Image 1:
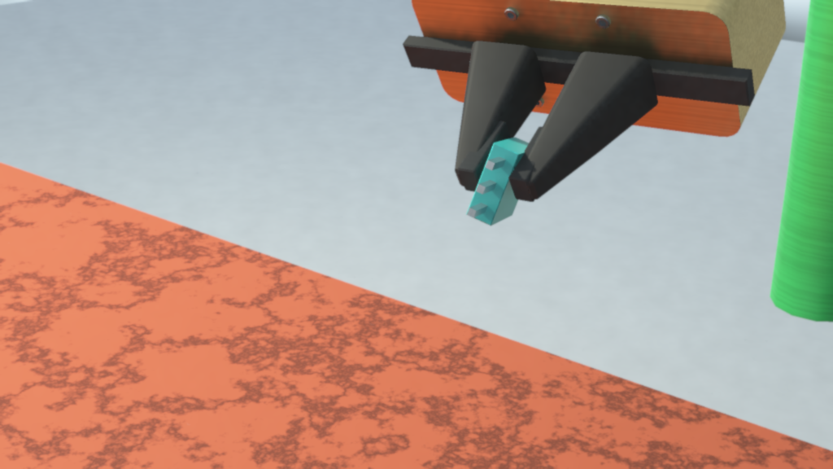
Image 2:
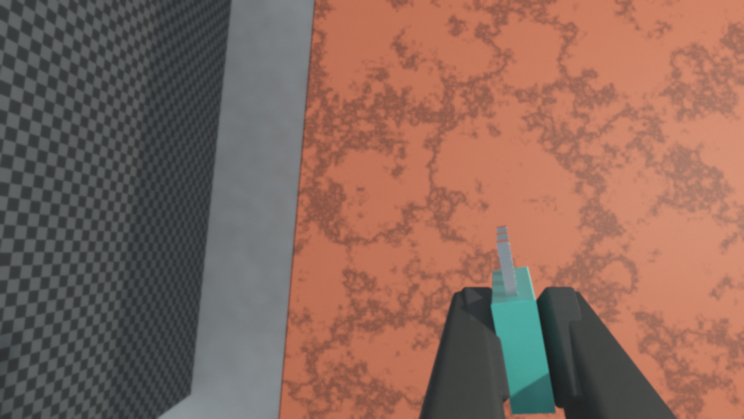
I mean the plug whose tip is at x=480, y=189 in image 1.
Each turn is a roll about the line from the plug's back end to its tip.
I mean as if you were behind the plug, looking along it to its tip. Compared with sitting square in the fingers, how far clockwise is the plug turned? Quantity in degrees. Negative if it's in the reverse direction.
-16

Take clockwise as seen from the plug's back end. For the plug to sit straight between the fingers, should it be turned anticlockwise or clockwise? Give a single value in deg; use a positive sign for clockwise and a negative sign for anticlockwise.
16

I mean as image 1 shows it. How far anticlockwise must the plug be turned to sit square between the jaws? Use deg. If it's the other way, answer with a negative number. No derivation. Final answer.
16

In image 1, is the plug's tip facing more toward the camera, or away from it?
toward
